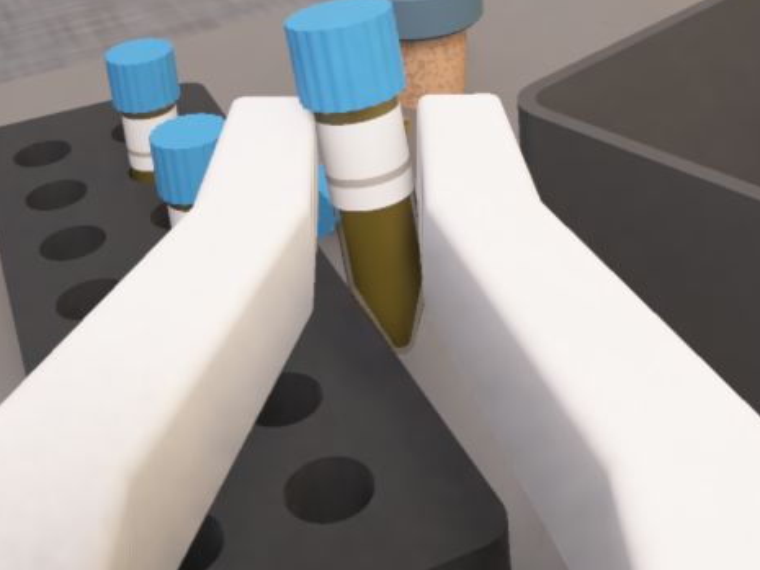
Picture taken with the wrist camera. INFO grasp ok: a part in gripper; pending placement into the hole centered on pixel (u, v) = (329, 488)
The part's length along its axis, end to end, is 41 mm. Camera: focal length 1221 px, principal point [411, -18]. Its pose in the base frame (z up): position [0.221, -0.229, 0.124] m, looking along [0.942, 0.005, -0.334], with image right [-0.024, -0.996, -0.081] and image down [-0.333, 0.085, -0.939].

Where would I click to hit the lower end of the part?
[402, 348]
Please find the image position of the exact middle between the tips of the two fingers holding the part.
[367, 152]
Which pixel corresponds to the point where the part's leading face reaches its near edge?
[403, 354]
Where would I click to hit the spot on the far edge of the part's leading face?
[402, 343]
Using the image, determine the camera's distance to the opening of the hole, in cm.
15.2 cm
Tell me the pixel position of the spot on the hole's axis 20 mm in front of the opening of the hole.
[310, 342]
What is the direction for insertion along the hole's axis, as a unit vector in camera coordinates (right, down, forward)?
[0.08, 0.94, 0.33]
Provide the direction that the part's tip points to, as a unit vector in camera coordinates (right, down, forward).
[0.17, 0.95, 0.25]
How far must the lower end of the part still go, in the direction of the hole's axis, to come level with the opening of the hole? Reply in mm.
14.8 mm
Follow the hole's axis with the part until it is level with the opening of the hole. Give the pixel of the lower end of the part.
[413, 453]
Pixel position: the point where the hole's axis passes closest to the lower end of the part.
[315, 382]
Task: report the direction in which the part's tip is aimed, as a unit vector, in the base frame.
[-0.09, -0.09, -0.99]
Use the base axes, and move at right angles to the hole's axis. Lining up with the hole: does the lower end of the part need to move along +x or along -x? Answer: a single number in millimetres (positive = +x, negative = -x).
-4.6
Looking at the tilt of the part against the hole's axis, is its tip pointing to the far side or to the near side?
Near side
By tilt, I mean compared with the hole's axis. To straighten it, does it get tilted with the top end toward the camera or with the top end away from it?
Top toward
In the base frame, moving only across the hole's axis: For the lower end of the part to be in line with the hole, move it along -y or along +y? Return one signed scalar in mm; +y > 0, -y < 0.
9.8
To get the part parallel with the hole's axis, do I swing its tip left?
Yes
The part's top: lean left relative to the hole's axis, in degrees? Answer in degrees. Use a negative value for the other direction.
4
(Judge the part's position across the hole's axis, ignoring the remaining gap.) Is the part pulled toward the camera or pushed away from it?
pushed
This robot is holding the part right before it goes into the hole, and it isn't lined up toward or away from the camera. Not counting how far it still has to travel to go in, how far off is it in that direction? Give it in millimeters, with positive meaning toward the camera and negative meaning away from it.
-3.7 mm
